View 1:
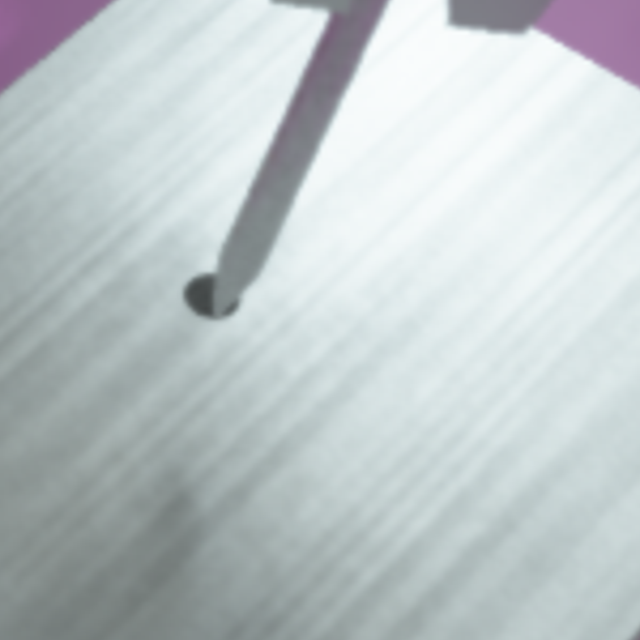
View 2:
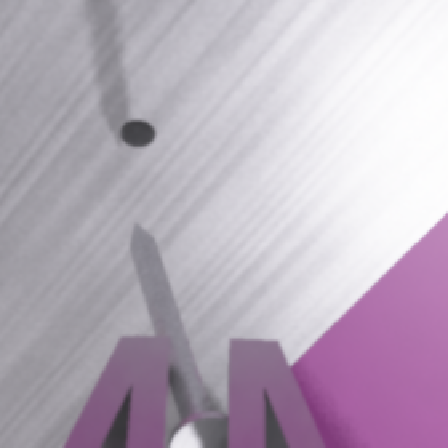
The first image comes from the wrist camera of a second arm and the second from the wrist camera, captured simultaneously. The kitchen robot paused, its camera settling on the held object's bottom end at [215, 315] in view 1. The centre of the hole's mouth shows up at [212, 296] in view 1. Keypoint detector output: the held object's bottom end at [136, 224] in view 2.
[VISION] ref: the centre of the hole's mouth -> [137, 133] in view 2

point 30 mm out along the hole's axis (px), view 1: [259, 14]
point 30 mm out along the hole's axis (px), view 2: [121, 312]
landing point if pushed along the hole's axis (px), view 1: [204, 380]
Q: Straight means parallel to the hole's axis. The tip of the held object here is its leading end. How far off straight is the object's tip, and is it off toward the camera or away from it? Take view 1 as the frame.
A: 12°, toward the camera
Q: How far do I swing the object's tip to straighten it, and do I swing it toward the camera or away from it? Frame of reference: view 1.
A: 12°, away from the camera
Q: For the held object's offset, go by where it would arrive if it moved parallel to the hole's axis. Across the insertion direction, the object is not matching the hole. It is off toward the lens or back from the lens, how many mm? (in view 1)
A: Toward the lens, 8.0 mm.
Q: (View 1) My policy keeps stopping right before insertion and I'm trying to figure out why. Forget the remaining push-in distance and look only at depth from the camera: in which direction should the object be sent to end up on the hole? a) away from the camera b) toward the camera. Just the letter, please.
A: a
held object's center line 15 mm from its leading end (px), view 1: [290, 156]
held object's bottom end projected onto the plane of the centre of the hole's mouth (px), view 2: [139, 183]
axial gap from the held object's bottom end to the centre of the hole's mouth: 7.6 mm
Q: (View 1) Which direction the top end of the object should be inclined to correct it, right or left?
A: It should be inclined to the left.
